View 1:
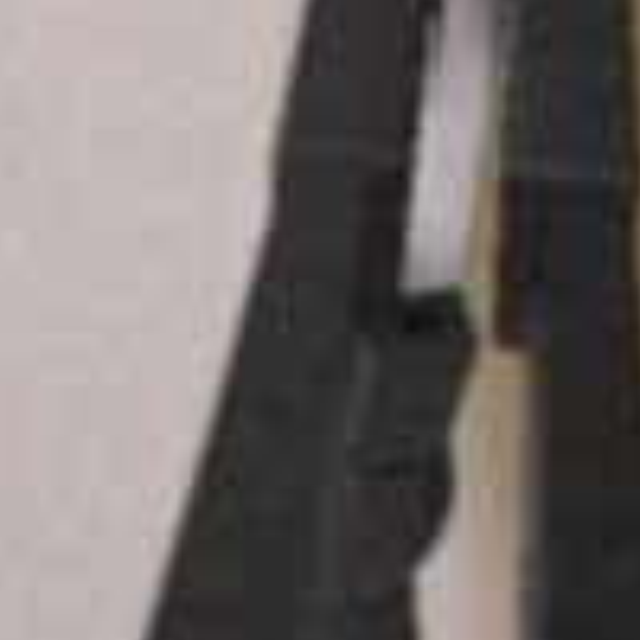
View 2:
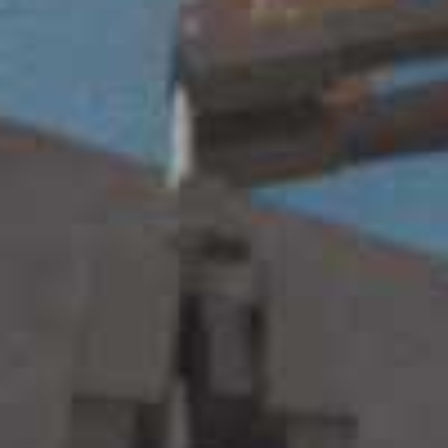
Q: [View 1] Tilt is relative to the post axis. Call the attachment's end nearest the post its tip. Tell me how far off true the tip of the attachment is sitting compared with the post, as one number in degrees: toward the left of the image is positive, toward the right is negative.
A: -6°

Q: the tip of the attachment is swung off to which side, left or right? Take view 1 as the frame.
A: right

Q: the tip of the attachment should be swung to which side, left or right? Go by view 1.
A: left

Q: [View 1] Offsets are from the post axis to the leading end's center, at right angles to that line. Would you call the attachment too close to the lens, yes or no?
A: Yes

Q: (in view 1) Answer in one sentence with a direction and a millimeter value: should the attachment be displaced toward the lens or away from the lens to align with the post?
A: It should be displaced 2.8 mm away from the lens.

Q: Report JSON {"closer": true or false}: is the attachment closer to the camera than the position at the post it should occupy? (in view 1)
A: {"closer": true}

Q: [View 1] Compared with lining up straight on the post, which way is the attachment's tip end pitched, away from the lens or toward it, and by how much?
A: Away from the lens, 5°

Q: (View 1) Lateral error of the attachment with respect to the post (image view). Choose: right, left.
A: Left

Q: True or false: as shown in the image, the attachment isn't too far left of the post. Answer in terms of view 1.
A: False
